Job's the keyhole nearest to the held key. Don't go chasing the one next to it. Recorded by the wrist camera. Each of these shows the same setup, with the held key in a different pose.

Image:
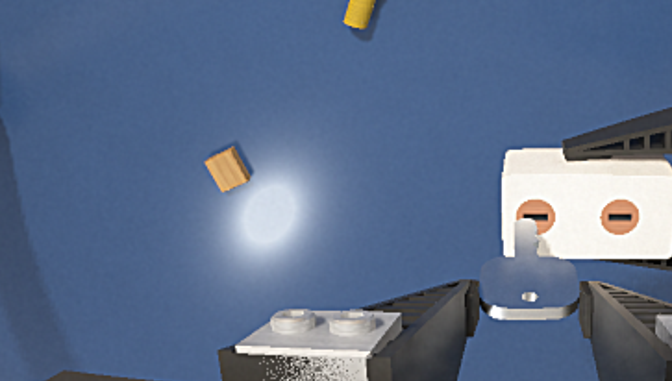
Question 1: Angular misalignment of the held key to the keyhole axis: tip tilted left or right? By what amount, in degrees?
left, 2 degrees
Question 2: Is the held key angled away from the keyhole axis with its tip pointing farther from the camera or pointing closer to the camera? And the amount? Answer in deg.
closer, 2 degrees
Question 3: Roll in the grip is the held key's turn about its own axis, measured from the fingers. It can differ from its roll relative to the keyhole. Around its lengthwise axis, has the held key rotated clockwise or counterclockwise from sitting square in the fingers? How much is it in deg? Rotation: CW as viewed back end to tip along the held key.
0 degrees
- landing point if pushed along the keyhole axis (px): (526, 210)

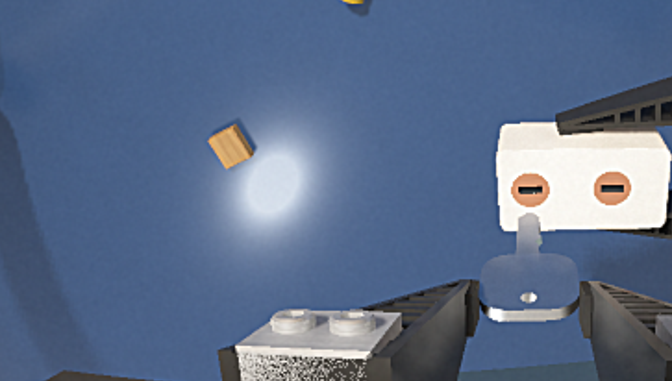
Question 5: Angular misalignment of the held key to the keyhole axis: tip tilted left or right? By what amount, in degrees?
0 degrees
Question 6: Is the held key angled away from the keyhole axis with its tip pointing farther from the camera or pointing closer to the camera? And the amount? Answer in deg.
0 degrees
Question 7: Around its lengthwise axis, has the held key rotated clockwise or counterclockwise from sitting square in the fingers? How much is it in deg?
counterclockwise, 3 degrees
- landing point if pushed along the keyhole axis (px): (530, 189)
